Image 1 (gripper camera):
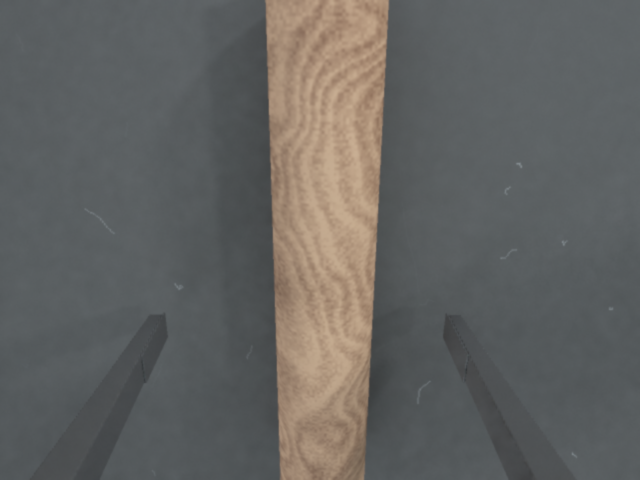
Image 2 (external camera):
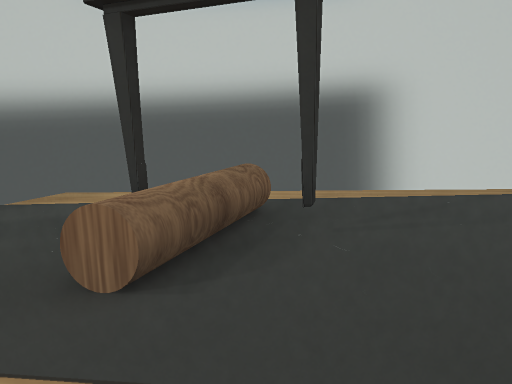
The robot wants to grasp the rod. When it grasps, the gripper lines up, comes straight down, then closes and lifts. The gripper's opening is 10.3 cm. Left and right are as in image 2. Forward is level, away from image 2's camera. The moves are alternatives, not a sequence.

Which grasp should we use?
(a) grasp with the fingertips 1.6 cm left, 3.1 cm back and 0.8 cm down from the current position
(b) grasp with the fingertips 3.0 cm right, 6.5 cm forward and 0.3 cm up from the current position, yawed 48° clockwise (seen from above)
(a)

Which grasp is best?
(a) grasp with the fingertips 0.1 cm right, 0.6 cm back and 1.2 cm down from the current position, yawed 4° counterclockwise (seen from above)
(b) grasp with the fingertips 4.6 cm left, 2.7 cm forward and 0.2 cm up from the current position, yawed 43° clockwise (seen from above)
(a)

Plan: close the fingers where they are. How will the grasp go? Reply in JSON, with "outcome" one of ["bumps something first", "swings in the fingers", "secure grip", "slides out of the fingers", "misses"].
{"outcome": "secure grip"}

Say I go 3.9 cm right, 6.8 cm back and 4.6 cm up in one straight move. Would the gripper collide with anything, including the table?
No.

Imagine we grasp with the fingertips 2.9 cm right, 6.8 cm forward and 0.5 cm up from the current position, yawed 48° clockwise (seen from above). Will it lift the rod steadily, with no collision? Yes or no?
No

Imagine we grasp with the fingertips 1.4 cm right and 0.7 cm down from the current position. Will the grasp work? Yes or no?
Yes

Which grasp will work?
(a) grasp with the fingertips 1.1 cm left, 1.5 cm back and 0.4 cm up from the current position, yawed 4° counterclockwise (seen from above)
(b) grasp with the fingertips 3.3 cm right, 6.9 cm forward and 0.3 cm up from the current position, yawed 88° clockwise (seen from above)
(a)

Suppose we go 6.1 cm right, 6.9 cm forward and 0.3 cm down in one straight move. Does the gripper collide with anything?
Yes

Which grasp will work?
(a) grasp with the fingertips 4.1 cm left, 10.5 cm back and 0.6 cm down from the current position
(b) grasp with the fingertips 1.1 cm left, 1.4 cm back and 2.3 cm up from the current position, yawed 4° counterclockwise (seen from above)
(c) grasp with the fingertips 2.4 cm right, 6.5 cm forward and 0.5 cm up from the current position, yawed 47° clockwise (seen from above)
(a)

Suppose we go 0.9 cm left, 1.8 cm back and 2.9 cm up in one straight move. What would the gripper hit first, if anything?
Nothing
